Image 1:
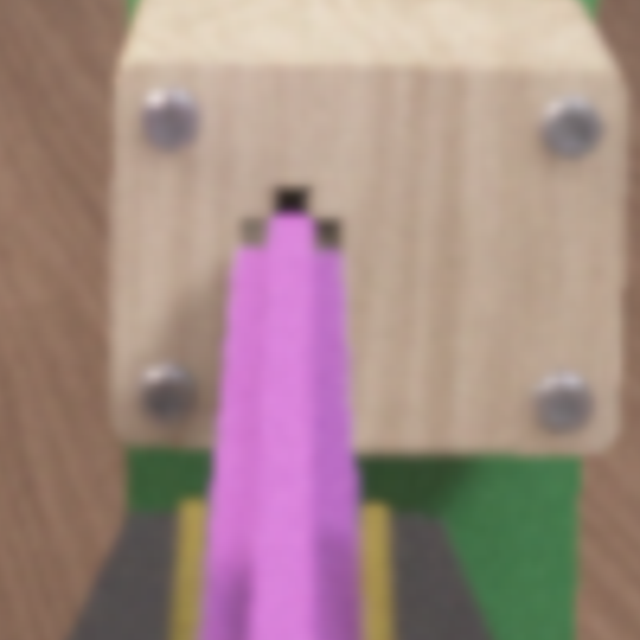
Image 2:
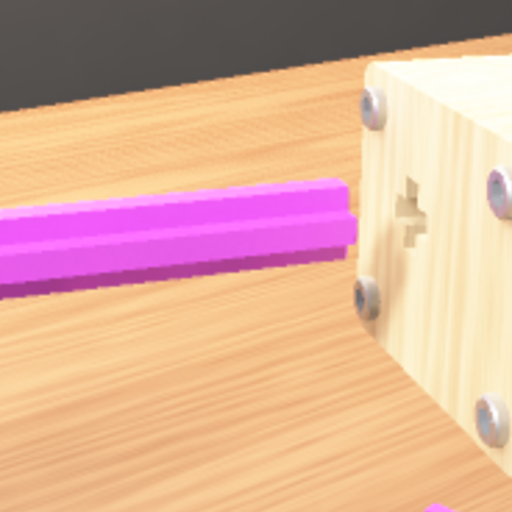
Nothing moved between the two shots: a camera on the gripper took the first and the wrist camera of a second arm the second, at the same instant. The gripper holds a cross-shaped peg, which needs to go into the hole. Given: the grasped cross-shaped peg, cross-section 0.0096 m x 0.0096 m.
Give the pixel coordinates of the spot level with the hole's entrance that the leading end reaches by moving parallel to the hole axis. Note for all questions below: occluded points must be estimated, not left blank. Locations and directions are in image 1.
(289, 230)

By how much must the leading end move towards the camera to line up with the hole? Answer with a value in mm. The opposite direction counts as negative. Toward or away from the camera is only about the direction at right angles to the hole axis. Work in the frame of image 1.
-0.6

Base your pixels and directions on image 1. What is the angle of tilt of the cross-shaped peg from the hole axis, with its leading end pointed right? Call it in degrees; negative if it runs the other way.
0

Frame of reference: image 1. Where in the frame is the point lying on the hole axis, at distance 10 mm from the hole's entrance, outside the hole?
(291, 278)

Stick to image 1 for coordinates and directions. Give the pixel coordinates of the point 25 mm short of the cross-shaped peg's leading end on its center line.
(286, 393)

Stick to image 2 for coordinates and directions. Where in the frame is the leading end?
(344, 218)

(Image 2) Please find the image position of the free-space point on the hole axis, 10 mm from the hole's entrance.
(338, 224)

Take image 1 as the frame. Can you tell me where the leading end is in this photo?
(289, 267)

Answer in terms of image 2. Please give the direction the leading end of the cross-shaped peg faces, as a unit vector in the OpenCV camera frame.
[0.91, -0.05, 0.41]

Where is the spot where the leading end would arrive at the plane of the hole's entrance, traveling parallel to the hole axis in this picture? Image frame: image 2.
(410, 211)

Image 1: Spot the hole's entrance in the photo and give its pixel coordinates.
(291, 236)

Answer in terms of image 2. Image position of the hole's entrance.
(410, 216)

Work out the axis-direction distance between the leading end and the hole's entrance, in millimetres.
9.1
